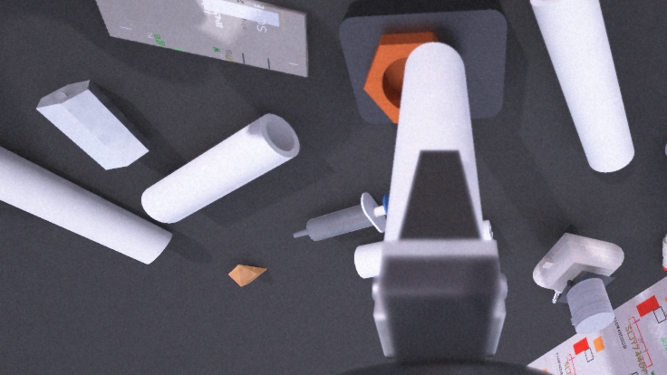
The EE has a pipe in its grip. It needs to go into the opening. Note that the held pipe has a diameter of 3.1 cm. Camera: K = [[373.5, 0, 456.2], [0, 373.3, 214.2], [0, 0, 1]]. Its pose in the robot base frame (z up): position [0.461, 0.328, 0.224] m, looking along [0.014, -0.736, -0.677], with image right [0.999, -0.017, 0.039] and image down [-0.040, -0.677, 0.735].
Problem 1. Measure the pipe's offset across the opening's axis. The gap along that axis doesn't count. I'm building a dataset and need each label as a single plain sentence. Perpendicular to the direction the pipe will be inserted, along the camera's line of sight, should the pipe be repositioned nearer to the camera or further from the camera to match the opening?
It should be repositioned further from the camera.

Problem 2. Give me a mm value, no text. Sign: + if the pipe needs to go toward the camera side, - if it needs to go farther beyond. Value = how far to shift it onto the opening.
-8.8

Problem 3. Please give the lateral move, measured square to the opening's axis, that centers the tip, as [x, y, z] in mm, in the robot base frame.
[-12.8, -7.3, 0.0]

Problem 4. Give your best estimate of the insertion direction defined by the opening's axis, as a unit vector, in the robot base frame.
[0.00, 0.00, -1.00]

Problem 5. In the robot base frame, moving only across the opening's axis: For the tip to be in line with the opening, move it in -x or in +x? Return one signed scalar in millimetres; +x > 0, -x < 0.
-12.8

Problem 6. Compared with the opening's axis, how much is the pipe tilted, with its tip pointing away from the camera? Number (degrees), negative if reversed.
+1
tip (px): [434, 72]
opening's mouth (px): [411, 86]
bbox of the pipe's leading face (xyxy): [405, 42, 464, 99]
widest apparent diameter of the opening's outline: 60 px
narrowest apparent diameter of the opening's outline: 54 px
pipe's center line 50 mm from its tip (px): [434, 126]
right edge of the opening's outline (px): [441, 88]
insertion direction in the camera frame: [-0.04, -0.74, 0.68]
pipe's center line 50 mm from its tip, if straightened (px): [434, 128]
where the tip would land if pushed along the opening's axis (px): [434, 72]
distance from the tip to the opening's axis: 14.7 mm
